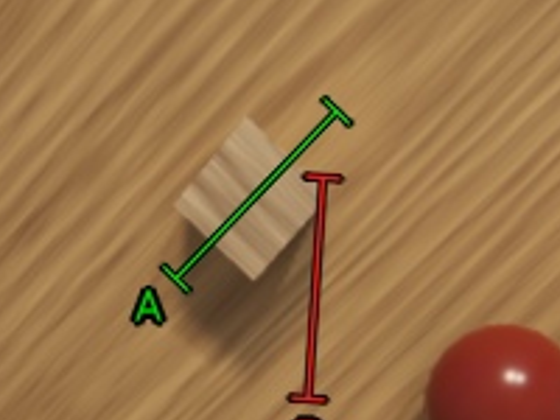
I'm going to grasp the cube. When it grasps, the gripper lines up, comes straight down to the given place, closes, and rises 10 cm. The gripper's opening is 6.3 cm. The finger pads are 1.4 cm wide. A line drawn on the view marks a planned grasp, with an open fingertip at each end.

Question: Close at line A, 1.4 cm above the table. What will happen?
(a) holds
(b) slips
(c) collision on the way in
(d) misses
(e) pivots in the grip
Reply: a
